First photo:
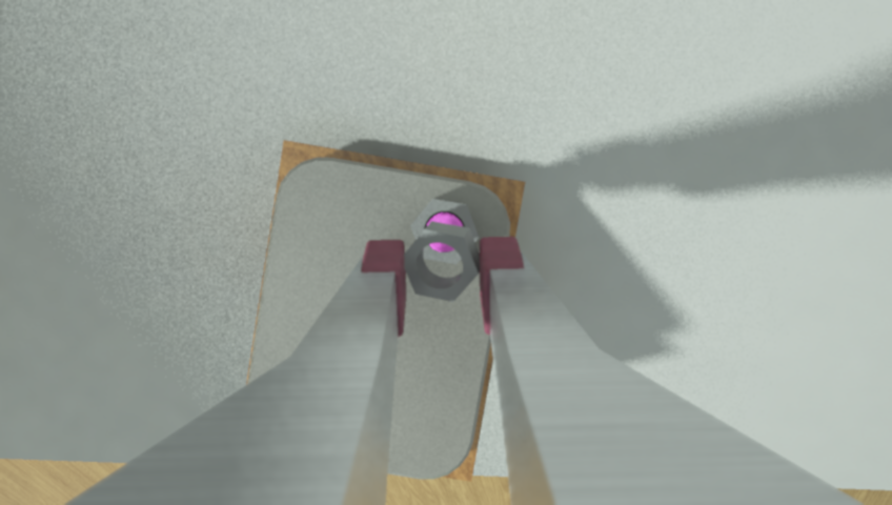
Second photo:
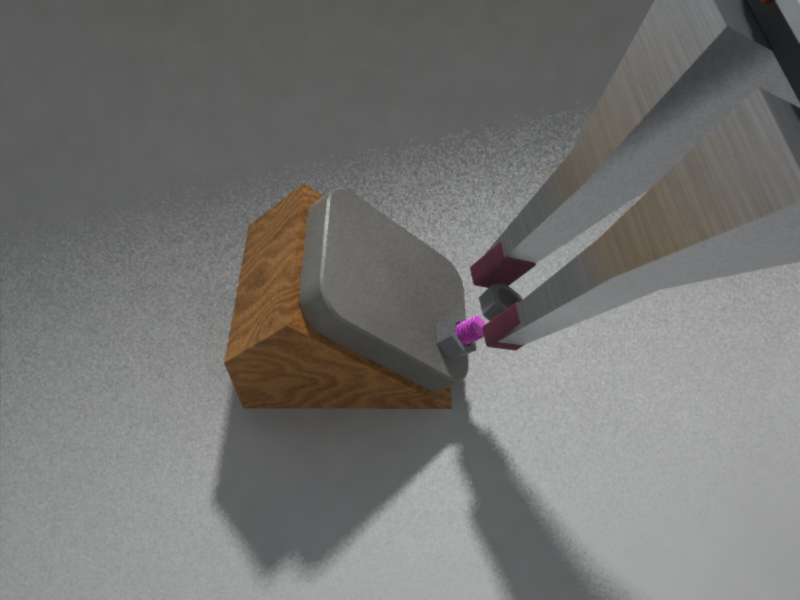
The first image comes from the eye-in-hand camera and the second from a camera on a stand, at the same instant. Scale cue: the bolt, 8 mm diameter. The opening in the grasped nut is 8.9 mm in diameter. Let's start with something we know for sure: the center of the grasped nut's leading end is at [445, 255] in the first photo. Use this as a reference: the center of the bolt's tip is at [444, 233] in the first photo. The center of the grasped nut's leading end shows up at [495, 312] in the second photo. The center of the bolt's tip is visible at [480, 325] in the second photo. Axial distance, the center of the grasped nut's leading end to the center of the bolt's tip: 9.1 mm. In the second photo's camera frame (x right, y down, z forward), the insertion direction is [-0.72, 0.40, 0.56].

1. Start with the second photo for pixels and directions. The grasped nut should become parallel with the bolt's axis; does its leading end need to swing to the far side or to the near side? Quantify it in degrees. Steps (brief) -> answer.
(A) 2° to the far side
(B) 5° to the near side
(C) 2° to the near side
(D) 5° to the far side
Leading end at [495, 312]
10 mm back along its center line: [515, 293]
If it were straight, that would be at [521, 300]
The difference has a component of 1.3 px to the near side
At about 1.4 px/mm, that's 1.3 / 1.4 = 0.9 mm
Its back end leans asin(0.9 / 10) = 5° that way, so its leading end points to the far side
Final answer: B
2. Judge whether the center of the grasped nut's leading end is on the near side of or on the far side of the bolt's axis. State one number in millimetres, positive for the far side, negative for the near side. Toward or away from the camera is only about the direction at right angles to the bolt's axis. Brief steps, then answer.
Leading end at [495, 312], bolt at [480, 325]
Gap along the axis ≈ 9.1 mm
Pushed straight on, it lands at [473, 323]
Its miss has a component of 5.1 px to the near side
Scale that way ≈ 1.5 px/mm
Offset = 5.1 / 1.5 = 3.4 mm
Final answer: -3.4
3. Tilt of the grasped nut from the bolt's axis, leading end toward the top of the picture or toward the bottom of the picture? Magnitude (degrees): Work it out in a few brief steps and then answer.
Leading end at [495, 312]
10 mm back along its center line: [515, 293]
If it were straight, that would be at [521, 300]
The difference has a component of 8.6 px toward the top of the picture
At about 3.22 px/mm, that's 8.6 / 3.22 = 2.7 mm
Its back end leans asin(2.7 / 10) = 16° that way, so its leading end points toward the bottom of the picture
Final answer: 16° down
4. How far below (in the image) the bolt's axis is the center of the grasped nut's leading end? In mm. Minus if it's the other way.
-1.7
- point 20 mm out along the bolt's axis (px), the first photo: [445, 239]
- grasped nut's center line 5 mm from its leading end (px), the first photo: [440, 263]
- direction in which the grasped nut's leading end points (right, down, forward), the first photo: [0.19, -0.29, 0.94]
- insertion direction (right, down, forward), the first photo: [0.00, -0.08, 1.00]
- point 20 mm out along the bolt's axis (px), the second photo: [530, 302]
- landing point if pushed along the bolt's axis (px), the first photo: [445, 252]
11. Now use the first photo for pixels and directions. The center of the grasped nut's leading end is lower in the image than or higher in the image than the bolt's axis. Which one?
lower
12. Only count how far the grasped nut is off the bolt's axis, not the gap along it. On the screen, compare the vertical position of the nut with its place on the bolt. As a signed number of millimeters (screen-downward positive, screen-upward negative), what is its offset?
+3.8 mm
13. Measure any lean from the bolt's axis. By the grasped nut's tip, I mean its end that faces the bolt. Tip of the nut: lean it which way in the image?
Left
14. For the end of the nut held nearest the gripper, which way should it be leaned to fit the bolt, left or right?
right
